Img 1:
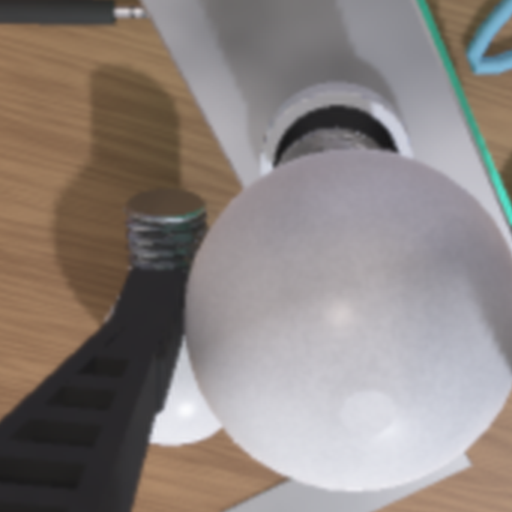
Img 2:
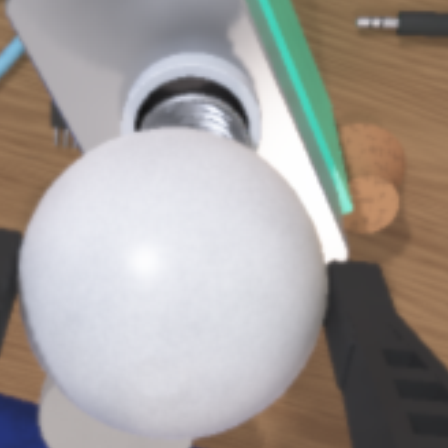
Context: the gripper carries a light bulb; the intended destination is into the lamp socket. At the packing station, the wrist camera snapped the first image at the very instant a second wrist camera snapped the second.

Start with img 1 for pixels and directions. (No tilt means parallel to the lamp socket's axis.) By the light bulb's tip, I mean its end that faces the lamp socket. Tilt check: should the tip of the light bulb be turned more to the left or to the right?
right
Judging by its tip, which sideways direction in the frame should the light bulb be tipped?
Right
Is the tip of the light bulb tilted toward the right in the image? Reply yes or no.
no
